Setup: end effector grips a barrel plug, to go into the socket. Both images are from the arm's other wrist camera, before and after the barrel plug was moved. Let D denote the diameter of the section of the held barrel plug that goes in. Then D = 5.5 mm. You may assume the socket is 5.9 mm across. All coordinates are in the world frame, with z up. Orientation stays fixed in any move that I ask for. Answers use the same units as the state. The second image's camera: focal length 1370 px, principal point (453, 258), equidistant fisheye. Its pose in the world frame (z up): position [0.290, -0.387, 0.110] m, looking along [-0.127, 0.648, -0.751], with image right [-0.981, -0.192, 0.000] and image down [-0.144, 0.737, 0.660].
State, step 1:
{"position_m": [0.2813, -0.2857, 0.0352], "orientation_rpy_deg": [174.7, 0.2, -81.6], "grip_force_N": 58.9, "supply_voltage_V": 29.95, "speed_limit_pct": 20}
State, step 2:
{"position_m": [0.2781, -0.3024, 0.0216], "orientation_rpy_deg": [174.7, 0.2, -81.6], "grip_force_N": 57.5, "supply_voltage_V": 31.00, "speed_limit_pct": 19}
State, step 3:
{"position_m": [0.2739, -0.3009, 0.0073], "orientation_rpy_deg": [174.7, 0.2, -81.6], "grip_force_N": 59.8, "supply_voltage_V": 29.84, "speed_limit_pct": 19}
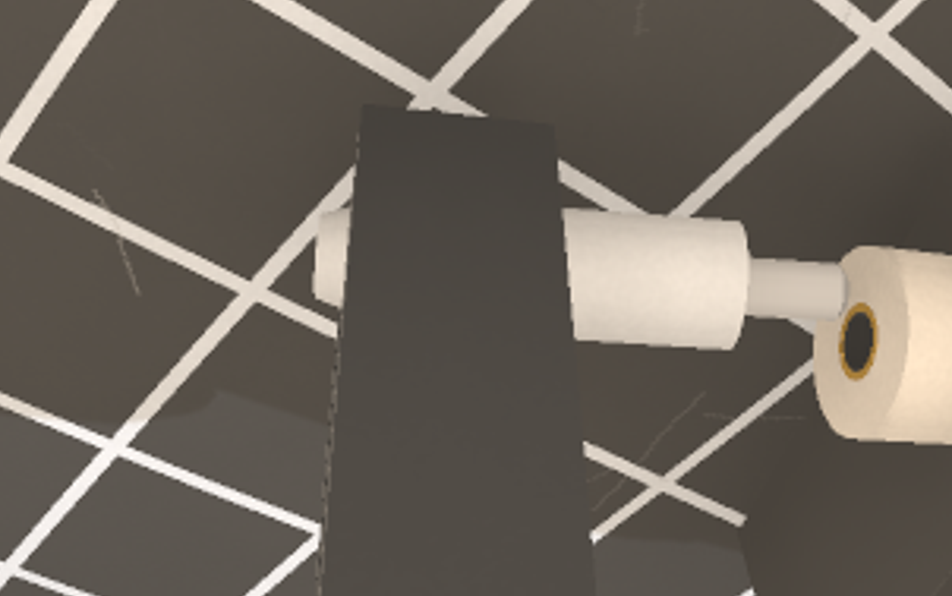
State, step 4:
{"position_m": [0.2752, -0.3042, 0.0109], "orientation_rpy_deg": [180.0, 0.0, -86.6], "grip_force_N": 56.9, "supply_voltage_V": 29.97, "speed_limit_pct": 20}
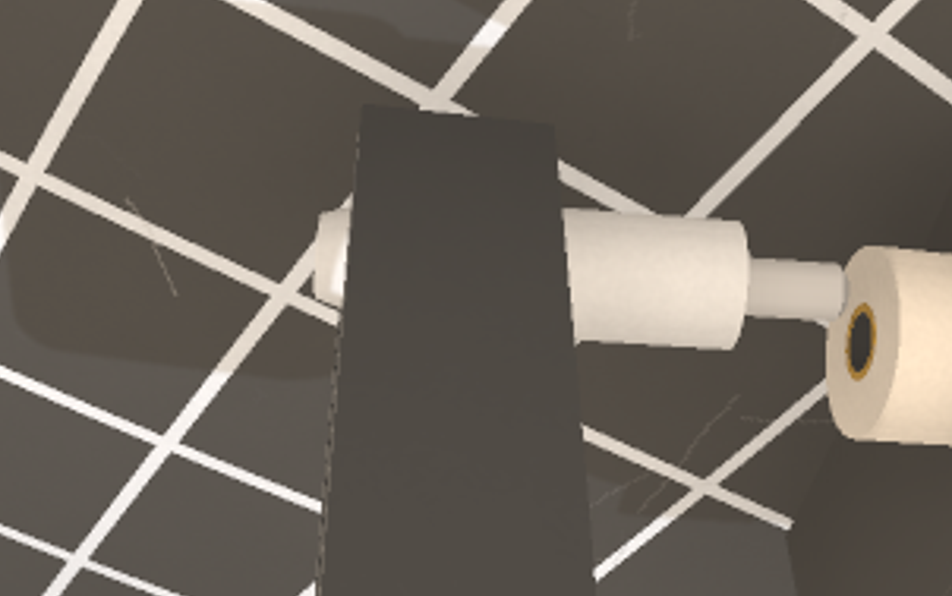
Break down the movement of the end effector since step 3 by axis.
[0.0013, -0.0033, 0.0036]
